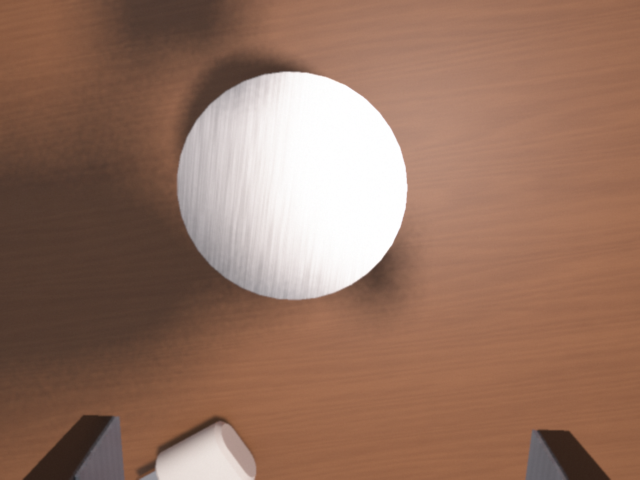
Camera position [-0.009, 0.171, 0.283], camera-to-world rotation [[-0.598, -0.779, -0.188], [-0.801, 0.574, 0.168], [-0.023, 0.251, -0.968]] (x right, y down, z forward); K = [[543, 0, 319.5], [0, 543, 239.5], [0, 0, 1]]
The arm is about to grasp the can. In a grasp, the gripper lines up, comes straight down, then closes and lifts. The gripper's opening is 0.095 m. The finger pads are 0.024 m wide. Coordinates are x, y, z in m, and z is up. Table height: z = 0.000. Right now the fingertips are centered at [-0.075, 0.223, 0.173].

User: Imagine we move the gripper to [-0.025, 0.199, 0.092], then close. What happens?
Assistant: It's held firmly, and lifts cleanly.

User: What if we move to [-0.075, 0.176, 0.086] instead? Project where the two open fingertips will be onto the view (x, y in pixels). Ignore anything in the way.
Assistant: [300, 249] and [553, 256]

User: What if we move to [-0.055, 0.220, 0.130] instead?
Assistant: [138, 317] and [451, 327]

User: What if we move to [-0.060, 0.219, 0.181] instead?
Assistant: [75, 429] and [519, 443]
